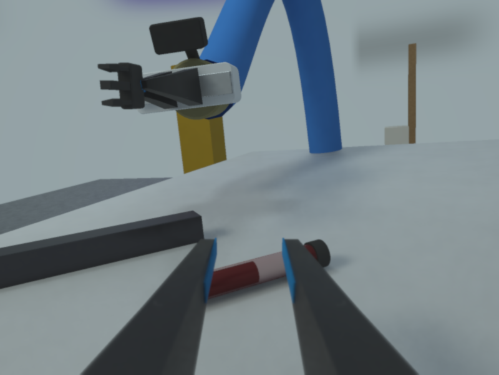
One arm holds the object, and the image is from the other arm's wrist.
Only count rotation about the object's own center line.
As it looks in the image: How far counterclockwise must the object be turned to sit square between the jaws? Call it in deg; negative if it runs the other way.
6.3

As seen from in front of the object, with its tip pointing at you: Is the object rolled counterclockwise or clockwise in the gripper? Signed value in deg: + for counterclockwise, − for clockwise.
-6.3

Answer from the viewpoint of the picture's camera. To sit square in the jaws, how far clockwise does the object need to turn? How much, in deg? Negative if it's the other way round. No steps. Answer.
-6.3

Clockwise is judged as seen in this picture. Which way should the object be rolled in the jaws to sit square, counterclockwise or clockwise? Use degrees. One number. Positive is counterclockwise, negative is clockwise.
6.3
